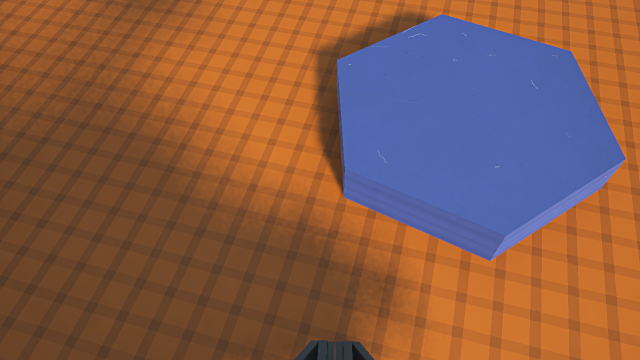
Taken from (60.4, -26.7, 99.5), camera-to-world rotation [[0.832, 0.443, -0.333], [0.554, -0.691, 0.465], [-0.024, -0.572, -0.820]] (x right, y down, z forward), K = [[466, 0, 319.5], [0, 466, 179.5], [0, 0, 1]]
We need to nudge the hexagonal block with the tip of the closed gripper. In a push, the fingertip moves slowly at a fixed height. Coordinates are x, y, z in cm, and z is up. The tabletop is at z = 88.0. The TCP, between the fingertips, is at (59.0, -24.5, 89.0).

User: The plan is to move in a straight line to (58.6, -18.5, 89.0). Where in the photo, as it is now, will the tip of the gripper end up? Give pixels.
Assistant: (437, 160)

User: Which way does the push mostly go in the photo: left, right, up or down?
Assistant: up

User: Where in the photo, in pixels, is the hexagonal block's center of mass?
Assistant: (462, 121)

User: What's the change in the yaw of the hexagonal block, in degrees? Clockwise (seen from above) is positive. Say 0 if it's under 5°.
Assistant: 0
